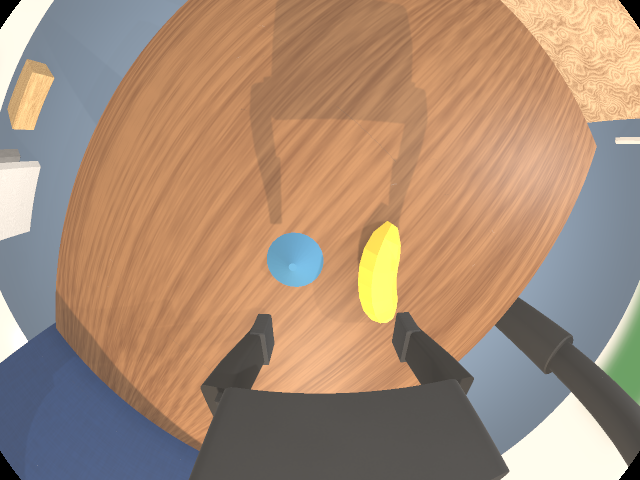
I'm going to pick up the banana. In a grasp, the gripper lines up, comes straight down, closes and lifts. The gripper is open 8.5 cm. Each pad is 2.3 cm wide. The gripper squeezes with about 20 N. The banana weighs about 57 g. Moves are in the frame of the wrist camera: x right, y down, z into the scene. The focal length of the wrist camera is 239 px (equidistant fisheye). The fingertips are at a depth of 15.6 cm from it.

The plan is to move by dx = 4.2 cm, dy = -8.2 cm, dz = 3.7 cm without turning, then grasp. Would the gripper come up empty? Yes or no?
Yes

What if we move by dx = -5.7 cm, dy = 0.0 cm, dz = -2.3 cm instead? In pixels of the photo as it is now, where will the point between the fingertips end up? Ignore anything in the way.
[243, 340]

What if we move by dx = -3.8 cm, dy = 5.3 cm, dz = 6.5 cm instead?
[292, 354]
